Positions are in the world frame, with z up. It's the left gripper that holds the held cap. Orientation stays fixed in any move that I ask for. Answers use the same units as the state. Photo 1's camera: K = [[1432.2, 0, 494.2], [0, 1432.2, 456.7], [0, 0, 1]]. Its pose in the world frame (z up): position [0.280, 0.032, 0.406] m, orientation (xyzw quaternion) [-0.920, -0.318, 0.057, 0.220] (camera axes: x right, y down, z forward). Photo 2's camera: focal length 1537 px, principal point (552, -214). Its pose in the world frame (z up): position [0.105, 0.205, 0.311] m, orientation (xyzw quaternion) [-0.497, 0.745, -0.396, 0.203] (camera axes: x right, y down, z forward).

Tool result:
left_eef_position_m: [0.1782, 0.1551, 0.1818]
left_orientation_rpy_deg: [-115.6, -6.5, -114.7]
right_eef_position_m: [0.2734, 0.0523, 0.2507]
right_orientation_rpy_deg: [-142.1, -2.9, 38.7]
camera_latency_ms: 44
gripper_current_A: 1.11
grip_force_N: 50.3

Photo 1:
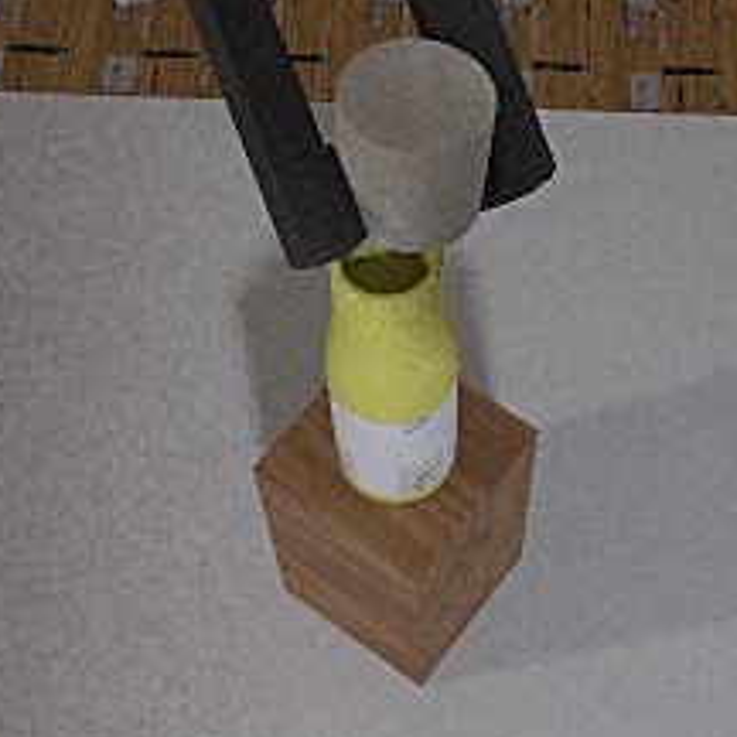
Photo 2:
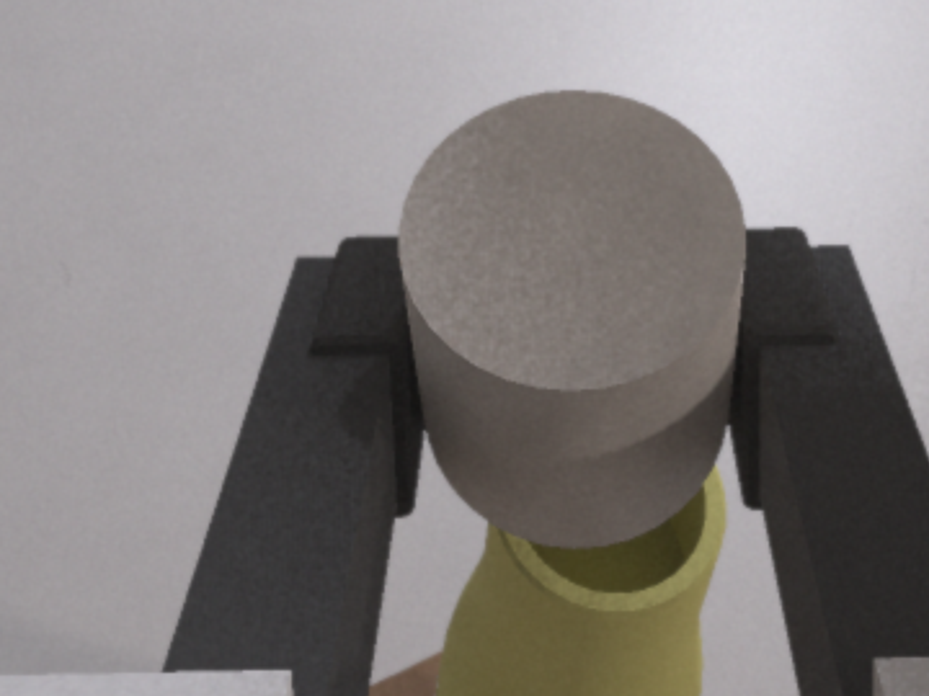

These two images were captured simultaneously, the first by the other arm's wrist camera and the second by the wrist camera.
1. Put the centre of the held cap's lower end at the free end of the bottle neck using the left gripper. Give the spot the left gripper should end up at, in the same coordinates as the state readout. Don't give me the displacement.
[0.1758, 0.1505, 0.1646]
